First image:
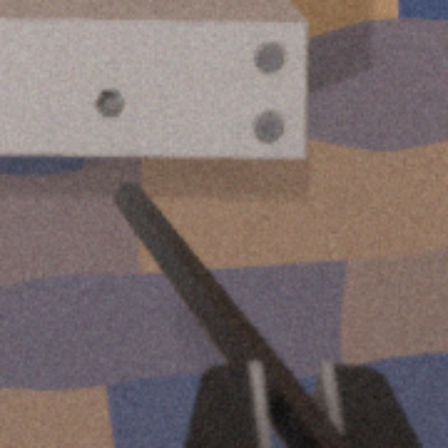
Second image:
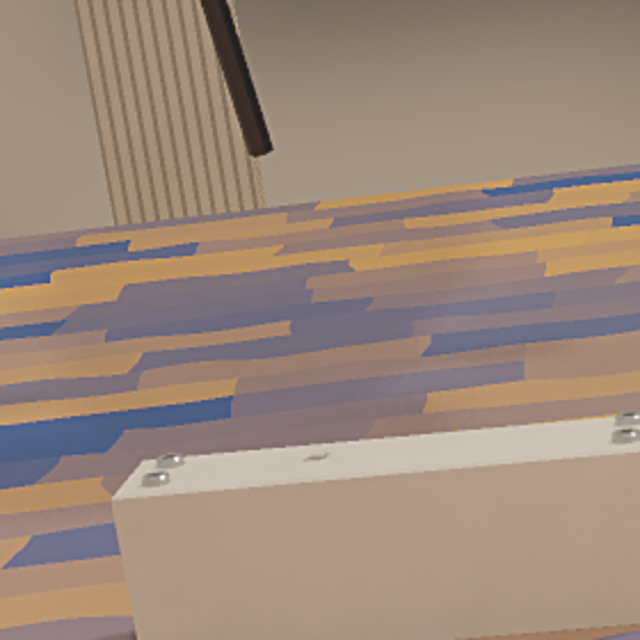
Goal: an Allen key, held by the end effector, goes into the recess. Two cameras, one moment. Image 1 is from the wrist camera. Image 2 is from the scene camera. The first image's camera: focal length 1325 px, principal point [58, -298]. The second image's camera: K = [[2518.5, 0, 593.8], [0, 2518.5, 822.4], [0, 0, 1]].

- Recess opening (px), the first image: [111, 104]
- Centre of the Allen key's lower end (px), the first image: [128, 197]
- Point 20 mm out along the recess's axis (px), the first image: [117, 151]
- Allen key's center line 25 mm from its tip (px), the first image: [183, 269]
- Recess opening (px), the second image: [314, 456]
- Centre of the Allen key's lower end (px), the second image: [262, 153]
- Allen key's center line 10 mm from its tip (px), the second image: [238, 79]
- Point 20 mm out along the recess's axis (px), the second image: [292, 315]
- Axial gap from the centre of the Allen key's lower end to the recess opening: 42.2 mm
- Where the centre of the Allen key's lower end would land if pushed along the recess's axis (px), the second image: [310, 461]
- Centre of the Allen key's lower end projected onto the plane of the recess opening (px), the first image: [112, 86]
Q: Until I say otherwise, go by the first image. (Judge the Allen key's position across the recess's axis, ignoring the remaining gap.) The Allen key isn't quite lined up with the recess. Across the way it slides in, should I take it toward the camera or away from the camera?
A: away
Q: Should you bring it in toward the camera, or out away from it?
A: Out away from it
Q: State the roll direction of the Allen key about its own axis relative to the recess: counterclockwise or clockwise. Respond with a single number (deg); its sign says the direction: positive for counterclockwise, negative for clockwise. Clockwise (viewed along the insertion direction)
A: 0.8
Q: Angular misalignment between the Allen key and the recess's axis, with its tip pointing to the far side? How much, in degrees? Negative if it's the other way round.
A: 4.7
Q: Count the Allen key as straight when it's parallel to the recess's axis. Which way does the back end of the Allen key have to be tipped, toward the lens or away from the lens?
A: Away from the lens
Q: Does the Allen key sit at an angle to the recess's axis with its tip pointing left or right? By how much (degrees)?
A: 8.5 deg left
